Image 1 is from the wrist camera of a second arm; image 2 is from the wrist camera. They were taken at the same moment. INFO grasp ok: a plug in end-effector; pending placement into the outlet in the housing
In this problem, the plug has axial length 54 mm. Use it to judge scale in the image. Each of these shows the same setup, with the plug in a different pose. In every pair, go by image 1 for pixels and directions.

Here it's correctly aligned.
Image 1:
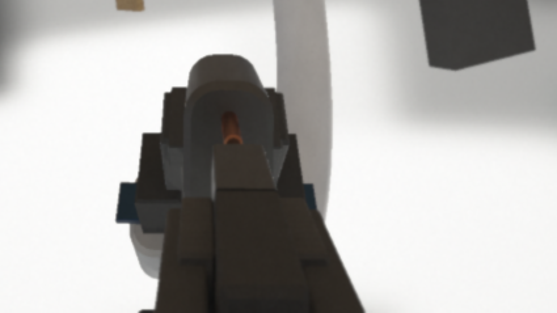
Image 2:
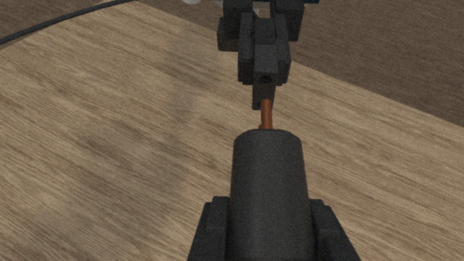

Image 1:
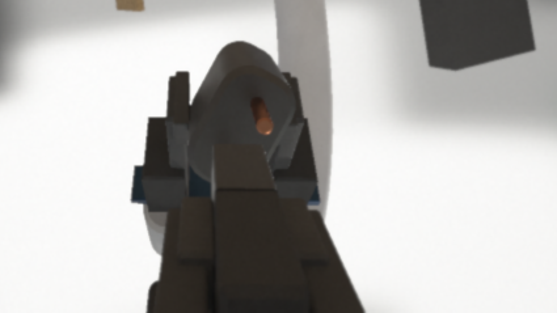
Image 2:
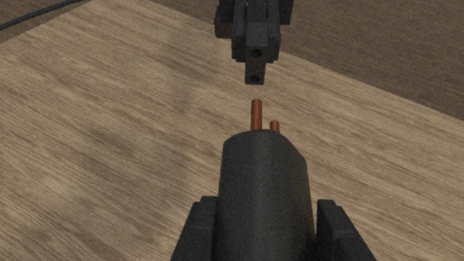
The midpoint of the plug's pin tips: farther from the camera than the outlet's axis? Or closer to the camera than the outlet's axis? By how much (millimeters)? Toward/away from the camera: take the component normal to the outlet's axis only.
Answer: Farther, 1 mm

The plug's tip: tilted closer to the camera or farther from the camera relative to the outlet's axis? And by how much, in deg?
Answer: Farther, 2.1°

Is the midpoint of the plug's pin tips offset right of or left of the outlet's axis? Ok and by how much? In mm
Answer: Right, 5 mm

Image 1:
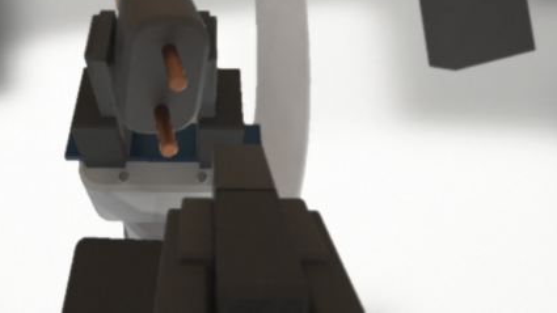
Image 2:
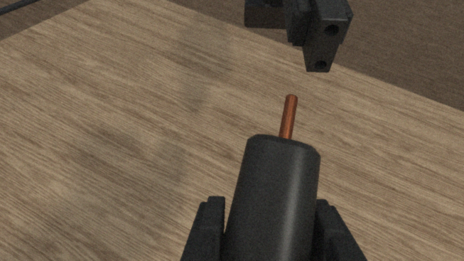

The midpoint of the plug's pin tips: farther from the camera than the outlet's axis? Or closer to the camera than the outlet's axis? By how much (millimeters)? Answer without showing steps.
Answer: Closer, 13 mm

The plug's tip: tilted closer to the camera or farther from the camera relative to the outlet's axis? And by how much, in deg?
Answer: Farther, 17.6°

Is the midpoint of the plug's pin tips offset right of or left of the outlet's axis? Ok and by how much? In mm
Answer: Left, 14 mm

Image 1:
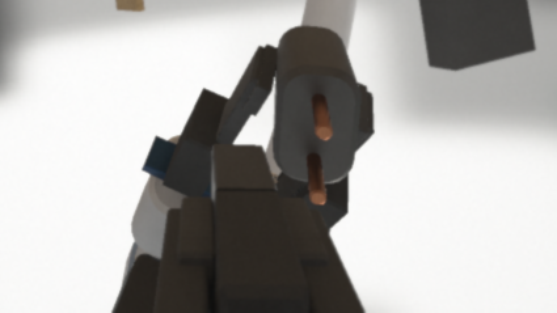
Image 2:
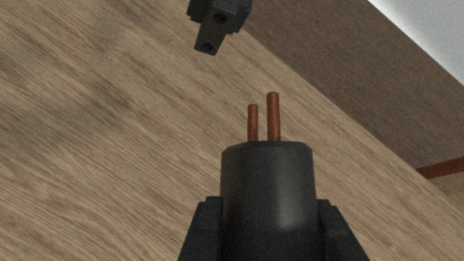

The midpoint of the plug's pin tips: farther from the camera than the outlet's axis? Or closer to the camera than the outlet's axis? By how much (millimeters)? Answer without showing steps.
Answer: Farther, 9 mm

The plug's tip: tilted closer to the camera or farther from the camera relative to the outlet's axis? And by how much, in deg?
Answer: Farther, 7.6°

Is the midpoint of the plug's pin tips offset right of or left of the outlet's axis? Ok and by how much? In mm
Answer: Right, 22 mm
